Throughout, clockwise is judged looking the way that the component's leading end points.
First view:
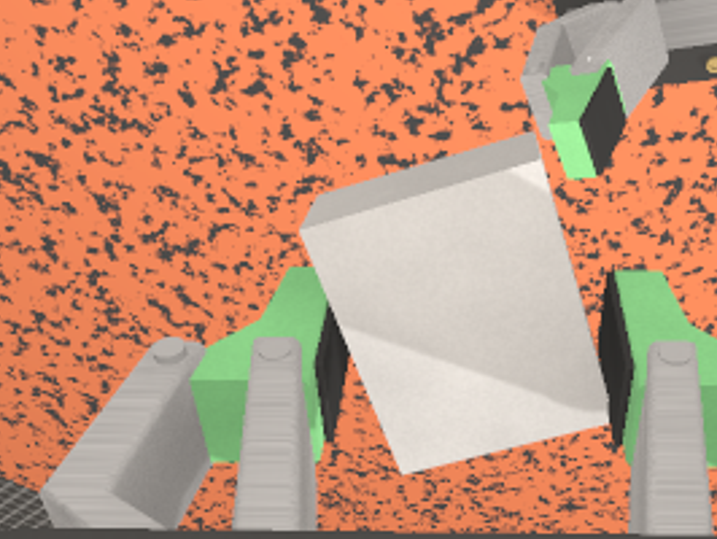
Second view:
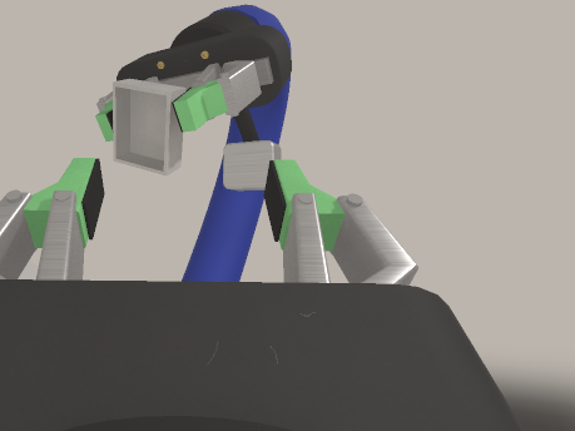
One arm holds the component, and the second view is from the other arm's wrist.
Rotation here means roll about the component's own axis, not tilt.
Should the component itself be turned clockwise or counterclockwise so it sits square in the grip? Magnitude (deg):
Clockwise, 17.6°
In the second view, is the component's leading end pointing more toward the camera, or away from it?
Toward
